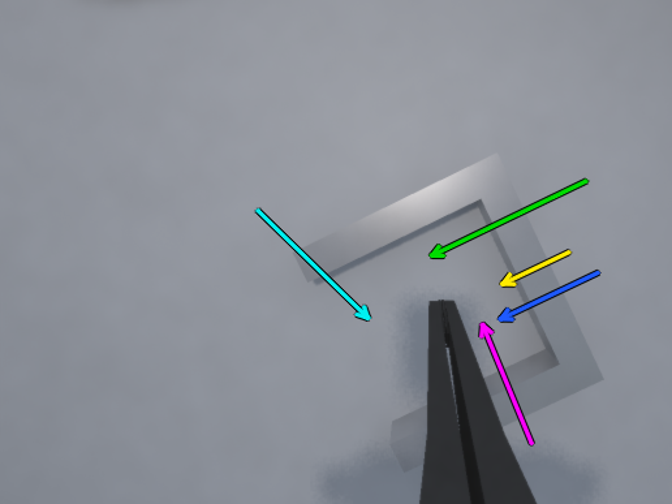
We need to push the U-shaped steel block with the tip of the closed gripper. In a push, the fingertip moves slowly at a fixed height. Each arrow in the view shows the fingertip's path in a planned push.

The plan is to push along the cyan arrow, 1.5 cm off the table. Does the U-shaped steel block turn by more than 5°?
Yes.
